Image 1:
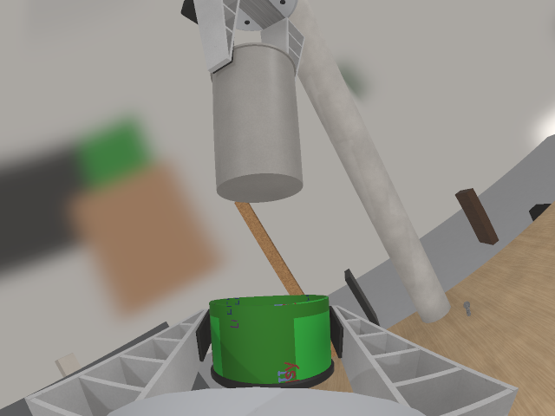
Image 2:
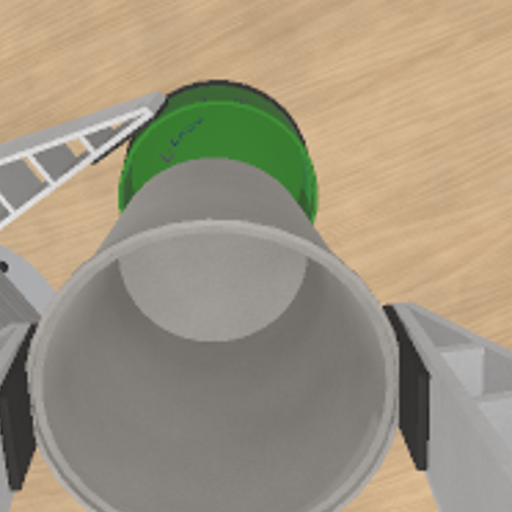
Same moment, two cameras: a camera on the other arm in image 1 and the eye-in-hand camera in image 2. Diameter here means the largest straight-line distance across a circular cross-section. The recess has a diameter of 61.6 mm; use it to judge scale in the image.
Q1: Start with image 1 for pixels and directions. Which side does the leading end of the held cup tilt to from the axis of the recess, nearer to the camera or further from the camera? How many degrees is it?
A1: Nearer, 1 degree
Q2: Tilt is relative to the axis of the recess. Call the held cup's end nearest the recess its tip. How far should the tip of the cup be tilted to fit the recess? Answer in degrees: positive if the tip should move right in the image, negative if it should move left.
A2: -2°
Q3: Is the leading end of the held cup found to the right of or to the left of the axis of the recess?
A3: Left
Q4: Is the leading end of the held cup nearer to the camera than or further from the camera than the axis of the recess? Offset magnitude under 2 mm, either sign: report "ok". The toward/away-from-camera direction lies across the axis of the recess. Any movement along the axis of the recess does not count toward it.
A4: ok
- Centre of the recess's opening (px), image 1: (268, 299)
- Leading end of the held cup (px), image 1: (259, 190)
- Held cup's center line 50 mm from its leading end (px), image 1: (255, 117)
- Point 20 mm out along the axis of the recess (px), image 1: (267, 263)
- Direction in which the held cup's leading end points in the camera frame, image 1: [0.08, 0.96, -0.26]
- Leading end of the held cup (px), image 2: (212, 253)
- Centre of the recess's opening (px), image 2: (218, 199)
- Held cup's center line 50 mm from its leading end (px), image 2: (213, 320)
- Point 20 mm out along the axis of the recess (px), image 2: (218, 215)
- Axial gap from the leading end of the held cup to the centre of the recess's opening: 62 mm
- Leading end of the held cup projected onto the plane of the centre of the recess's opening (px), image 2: (212, 194)
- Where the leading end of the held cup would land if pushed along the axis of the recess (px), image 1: (264, 299)
